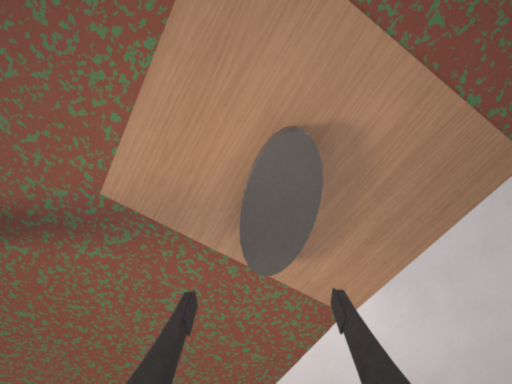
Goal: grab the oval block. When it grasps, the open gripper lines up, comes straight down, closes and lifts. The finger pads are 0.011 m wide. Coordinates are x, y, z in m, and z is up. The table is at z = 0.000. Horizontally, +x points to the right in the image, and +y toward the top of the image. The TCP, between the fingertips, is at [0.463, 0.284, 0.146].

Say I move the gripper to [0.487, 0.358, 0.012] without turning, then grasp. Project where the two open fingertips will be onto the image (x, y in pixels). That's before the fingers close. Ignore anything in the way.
[250, 111] and [327, 109]

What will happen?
The fingers miss it, and close on air.
